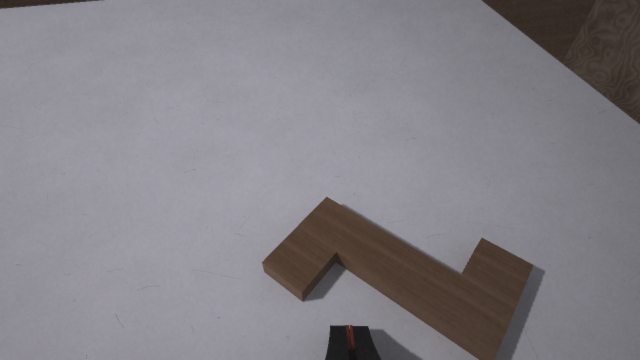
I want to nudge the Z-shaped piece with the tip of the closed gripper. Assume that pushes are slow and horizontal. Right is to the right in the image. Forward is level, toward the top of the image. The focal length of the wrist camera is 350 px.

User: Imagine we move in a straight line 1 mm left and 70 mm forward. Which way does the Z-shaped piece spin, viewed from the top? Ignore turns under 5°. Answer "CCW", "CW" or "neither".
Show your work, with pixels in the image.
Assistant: The push goes from (348, 332) to (340, 209).
In the image, it goes mostly up.
The center of mass is at (395, 268).
The push's line passes left of the center of mass.
Pushing up, left of the center of mass, turns it clockwise.
Answer: CW
